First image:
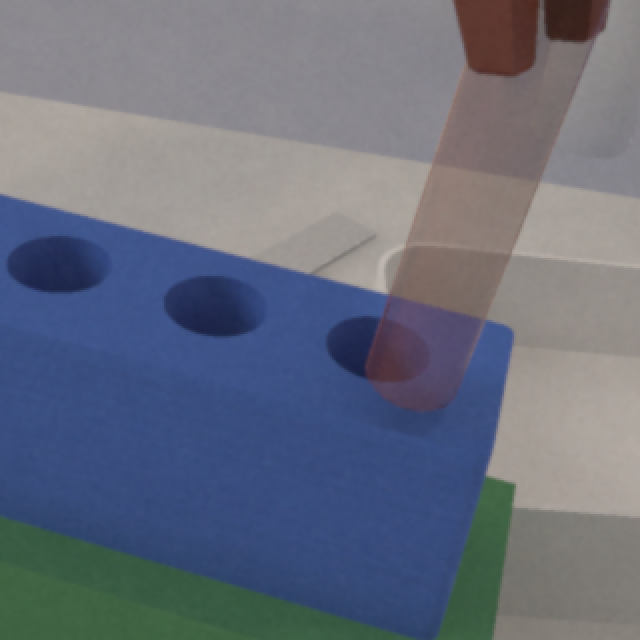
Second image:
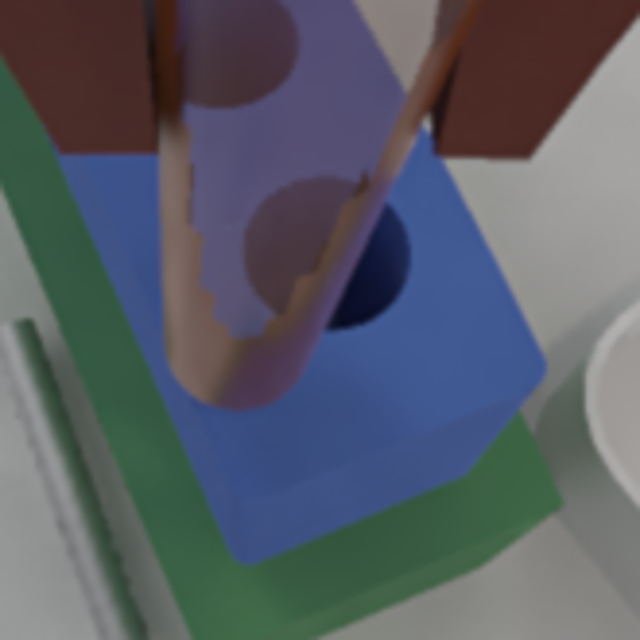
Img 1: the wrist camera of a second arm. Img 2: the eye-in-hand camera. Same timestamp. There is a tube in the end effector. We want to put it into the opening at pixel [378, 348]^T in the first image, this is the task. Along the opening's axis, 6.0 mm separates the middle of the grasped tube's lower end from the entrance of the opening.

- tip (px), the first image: x=409, y=382
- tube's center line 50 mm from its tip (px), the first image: x=494, y=148
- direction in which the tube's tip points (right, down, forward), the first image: [-0.24, 0.81, 0.53]
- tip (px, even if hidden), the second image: x=237, y=340
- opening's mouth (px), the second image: x=327, y=252
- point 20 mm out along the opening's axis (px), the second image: x=339, y=183
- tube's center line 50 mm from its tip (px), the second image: x=269, y=189
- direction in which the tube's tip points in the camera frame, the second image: [-0.05, 0.02, 1.00]
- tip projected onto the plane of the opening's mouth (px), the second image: x=237, y=355
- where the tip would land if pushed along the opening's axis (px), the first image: x=404, y=407
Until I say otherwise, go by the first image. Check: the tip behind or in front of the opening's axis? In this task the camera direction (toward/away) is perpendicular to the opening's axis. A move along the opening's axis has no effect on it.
in front
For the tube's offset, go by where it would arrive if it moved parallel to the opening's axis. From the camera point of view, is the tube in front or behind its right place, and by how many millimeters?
In front, 16.4 mm
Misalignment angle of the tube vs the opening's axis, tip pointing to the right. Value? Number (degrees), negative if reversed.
-5
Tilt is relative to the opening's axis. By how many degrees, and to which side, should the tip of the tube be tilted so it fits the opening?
5° to the right
